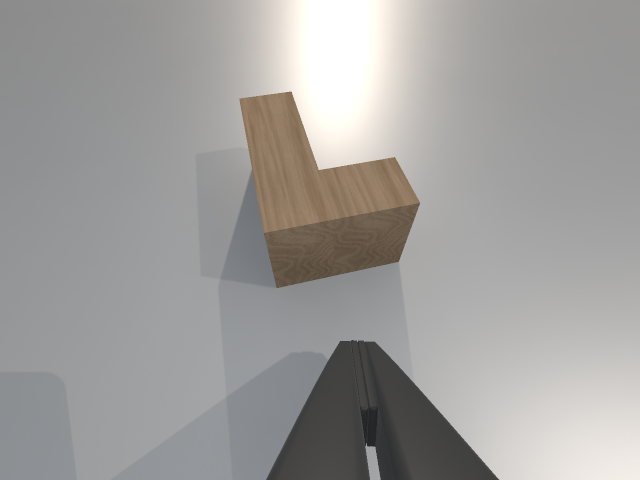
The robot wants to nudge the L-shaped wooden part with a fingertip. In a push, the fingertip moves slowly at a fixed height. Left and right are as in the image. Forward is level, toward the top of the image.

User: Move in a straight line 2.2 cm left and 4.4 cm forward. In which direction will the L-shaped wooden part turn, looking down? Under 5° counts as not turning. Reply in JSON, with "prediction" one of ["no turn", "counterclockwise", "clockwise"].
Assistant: {"prediction": "clockwise"}
